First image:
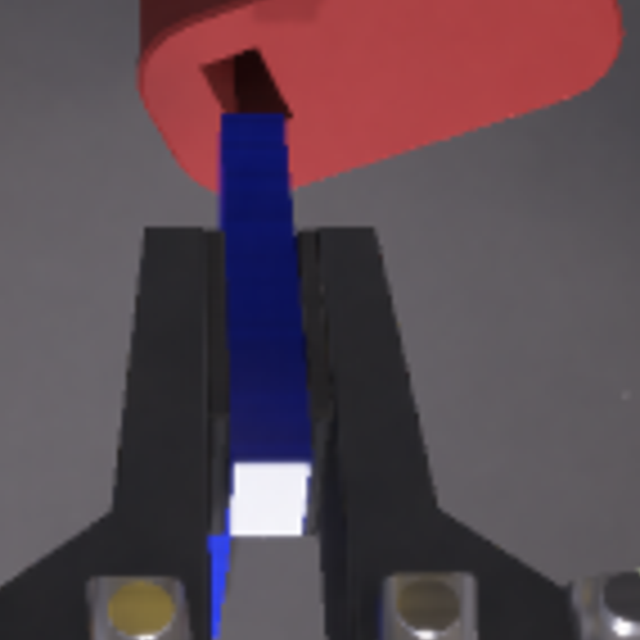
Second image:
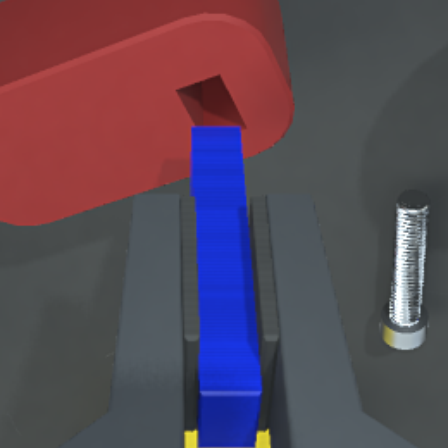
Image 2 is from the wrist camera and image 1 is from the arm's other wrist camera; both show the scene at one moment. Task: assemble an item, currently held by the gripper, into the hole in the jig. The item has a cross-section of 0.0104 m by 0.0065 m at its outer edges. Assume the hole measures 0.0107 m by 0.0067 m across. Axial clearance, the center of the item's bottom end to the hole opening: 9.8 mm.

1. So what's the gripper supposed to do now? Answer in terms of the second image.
Roll the item 24° counterclockwise, as seen from its back end. Then push it straight in.

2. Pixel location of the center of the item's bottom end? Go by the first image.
(250, 151)

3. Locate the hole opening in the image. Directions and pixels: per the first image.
(247, 92)

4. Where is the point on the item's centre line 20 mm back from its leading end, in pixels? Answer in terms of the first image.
(258, 292)

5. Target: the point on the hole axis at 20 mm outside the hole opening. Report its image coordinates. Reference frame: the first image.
(254, 219)

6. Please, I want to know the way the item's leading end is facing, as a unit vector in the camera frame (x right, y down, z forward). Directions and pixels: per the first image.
[0.00, -0.70, 0.71]

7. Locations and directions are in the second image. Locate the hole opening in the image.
(211, 109)

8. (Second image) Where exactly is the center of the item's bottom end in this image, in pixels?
(214, 154)

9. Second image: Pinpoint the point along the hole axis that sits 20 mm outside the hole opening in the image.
(217, 206)

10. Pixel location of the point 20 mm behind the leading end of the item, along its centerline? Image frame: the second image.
(220, 262)

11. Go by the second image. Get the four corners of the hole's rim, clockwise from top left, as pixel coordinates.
(175, 90), (219, 74), (247, 128), (204, 142)

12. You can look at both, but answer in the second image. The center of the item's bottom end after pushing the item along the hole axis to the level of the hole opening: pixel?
(212, 109)

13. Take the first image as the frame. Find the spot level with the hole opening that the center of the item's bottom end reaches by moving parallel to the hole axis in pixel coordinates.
(247, 93)
